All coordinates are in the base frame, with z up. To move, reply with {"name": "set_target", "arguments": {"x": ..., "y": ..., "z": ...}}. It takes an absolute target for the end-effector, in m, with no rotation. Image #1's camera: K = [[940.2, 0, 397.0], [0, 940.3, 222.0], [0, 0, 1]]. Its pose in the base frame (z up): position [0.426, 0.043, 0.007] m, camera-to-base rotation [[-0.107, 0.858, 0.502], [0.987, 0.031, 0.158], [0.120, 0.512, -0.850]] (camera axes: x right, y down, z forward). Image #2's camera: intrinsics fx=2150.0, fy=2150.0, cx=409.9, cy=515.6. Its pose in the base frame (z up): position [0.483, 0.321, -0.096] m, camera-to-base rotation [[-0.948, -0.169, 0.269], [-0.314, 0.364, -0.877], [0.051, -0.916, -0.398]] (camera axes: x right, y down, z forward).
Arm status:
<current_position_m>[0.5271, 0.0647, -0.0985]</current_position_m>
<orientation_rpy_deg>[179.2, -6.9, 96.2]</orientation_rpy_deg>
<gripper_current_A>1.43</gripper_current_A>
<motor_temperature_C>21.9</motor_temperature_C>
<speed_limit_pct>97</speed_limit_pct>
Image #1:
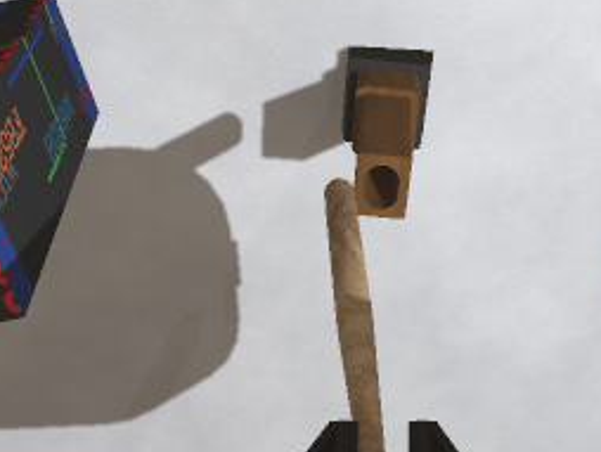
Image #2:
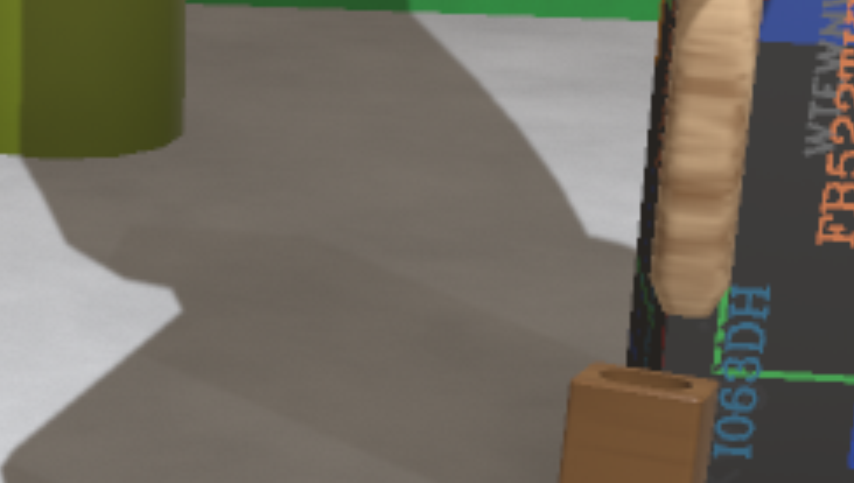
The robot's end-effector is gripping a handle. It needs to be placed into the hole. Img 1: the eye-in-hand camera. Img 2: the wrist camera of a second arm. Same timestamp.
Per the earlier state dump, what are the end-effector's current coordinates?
[0.5271, 0.0647, -0.0985]
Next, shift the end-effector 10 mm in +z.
{"name": "set_target", "arguments": {"x": 0.5271, "y": 0.0647, "z": -0.0885}}
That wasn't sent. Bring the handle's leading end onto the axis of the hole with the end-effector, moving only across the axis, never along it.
{"name": "set_target", "arguments": {"x": 0.5294, "y": 0.0744, "z": -0.0972}}
